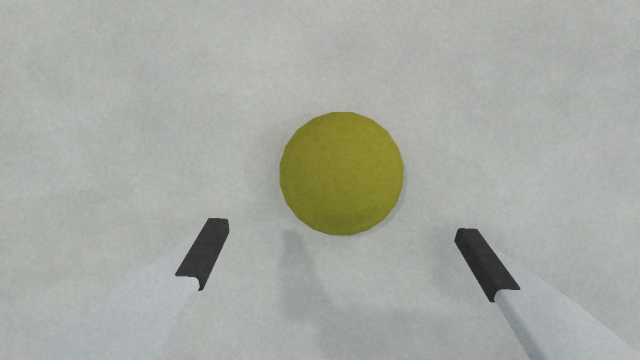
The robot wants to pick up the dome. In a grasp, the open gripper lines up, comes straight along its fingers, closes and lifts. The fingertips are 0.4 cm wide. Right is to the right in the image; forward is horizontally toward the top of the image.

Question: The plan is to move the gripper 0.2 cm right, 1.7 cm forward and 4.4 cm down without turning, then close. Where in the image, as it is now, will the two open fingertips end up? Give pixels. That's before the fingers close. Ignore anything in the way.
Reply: (257, 171) and (424, 178)

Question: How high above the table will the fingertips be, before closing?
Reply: 1.0 cm

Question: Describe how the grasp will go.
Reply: It's held firmly, and lifts cleanly.
